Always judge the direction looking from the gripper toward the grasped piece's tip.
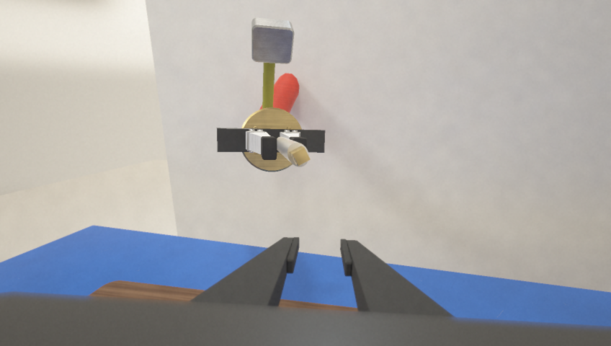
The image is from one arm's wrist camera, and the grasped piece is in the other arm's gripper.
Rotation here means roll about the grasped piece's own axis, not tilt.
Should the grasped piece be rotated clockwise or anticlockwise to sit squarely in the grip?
Anticlockwise
